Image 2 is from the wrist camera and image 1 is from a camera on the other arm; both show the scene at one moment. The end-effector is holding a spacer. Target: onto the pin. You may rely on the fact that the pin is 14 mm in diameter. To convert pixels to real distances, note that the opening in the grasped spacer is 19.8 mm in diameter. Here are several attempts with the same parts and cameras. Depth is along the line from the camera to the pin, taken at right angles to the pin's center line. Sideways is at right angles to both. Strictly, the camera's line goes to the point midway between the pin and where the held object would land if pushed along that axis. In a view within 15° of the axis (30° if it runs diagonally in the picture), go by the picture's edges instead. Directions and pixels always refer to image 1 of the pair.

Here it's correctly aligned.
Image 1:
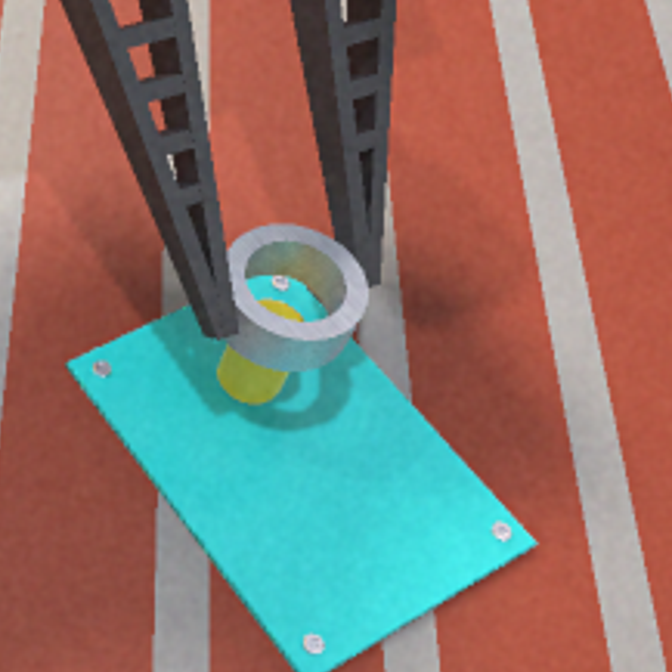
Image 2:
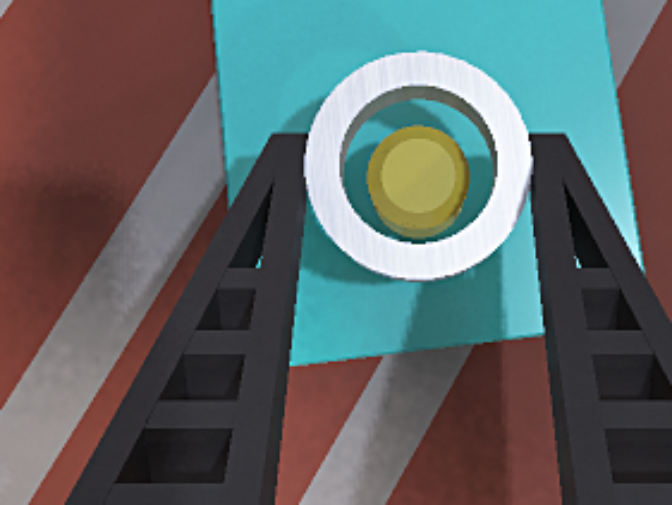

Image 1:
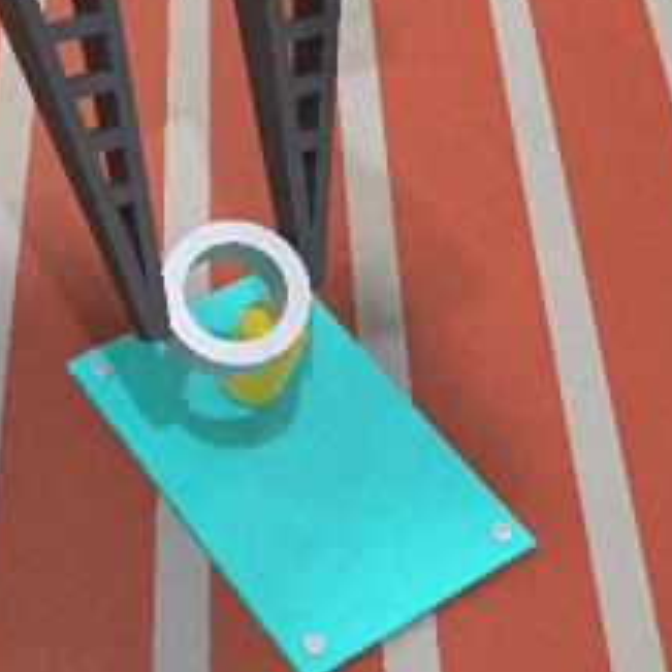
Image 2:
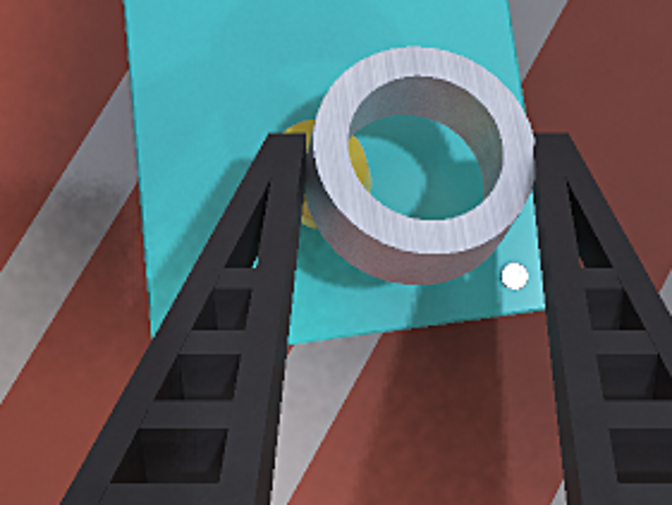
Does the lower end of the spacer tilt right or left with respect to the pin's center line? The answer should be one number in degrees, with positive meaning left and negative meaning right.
6
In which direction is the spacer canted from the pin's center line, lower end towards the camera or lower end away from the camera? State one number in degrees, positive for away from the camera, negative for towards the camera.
20

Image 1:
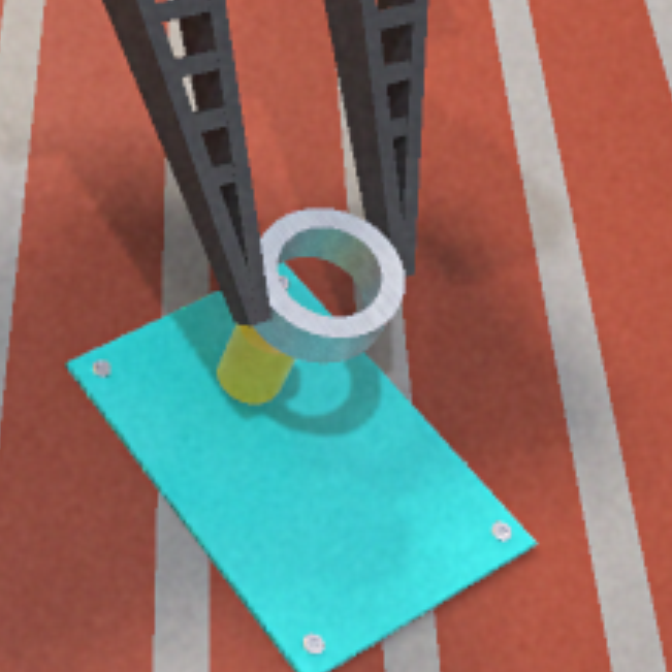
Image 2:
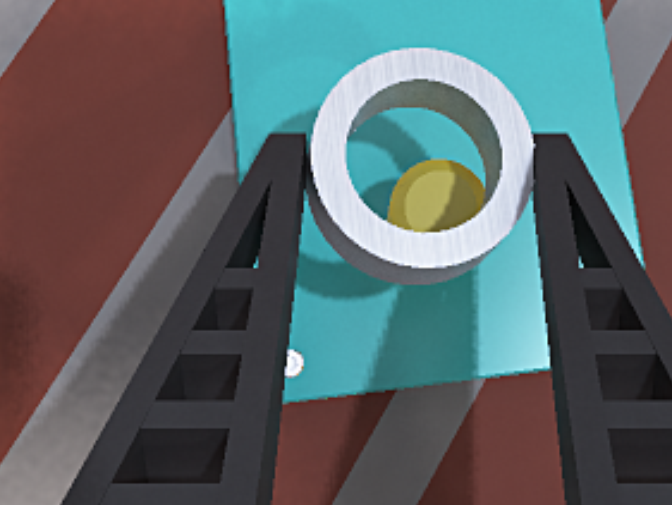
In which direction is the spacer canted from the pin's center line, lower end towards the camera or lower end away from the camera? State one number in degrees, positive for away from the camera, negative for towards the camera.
8

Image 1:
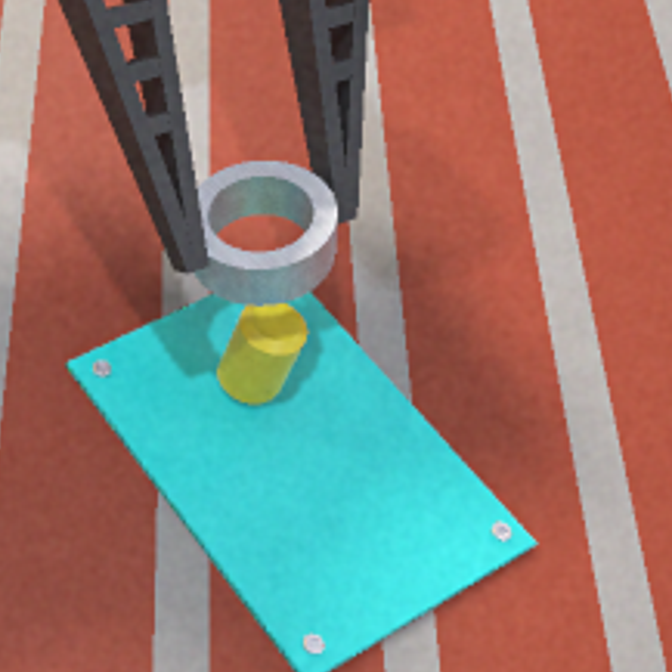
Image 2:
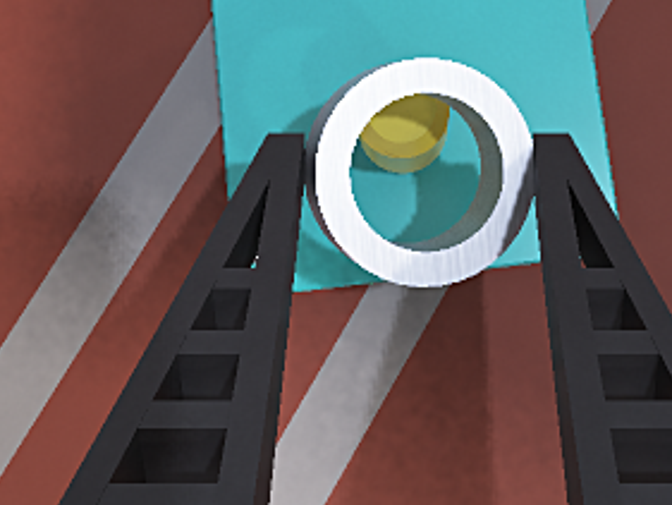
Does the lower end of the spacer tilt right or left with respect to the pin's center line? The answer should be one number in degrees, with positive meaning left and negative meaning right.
-15
